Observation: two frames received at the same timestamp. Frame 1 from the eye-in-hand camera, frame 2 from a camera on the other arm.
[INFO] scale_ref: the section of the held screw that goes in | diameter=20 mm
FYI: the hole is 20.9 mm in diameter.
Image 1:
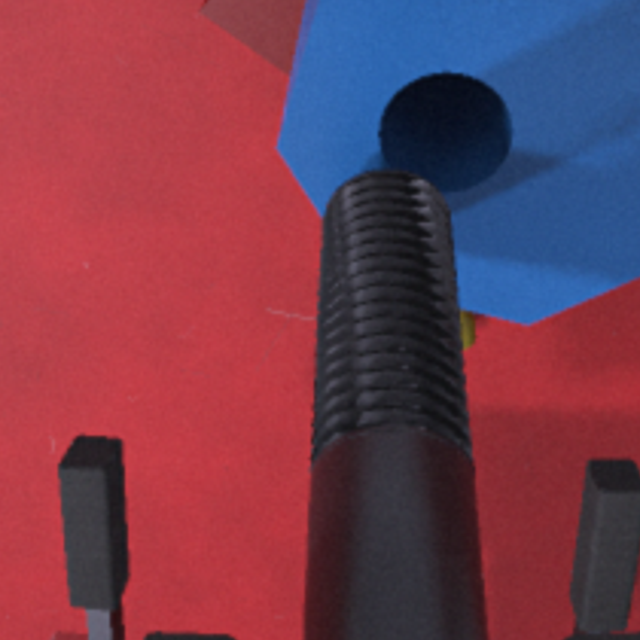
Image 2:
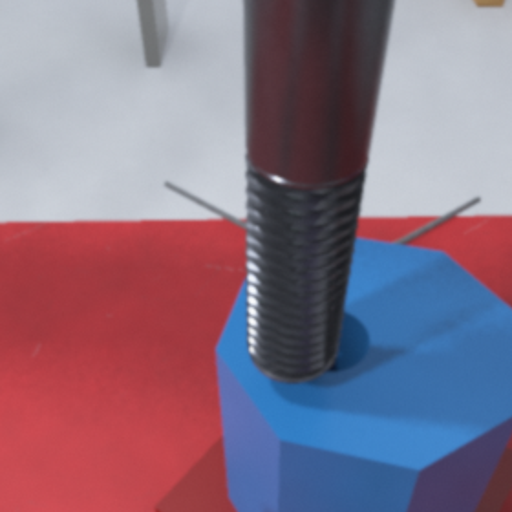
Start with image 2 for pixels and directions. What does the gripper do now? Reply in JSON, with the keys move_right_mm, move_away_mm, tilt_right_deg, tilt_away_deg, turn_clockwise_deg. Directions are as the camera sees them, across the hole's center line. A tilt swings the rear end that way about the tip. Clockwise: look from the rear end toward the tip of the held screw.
{"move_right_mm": 7.7, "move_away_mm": 11.4, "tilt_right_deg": -1, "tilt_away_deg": 5, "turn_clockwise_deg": 0}
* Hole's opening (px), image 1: (445, 134)
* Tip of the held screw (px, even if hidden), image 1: (386, 218)
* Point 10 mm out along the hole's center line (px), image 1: (448, 163)
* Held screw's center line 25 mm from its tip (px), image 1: (388, 326)
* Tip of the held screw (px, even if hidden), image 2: (292, 348)
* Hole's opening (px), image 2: (326, 338)
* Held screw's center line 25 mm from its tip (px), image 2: (298, 270)
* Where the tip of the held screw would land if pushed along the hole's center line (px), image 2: (291, 372)
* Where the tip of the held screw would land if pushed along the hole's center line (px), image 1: (386, 191)
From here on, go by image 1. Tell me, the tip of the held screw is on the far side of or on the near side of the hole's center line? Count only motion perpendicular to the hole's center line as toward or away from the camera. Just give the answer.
Far side
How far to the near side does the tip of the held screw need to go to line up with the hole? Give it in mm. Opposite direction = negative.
9.8
